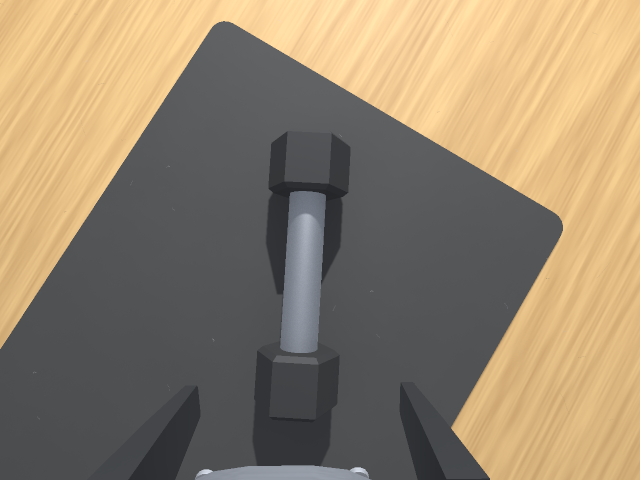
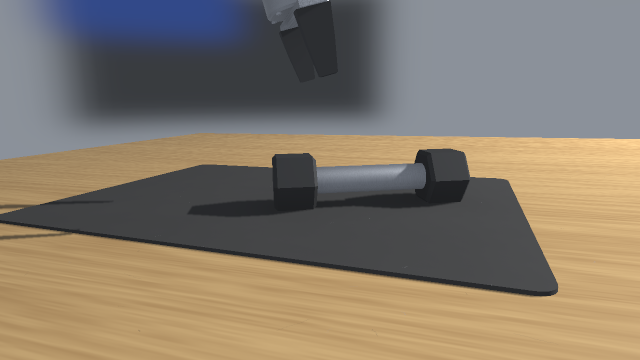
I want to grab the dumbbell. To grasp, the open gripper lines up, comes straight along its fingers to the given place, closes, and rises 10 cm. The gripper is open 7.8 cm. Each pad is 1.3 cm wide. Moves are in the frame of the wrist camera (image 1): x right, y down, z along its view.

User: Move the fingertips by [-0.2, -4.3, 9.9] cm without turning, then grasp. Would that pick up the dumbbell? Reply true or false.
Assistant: true

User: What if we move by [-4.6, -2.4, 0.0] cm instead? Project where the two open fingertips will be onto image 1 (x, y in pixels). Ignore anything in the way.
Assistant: [79, 339] and [280, 336]

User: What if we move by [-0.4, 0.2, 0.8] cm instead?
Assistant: [195, 395] and [384, 392]

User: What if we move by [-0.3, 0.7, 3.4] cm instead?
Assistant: [217, 380] and [377, 378]

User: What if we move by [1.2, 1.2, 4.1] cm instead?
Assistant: [250, 386] and [404, 383]
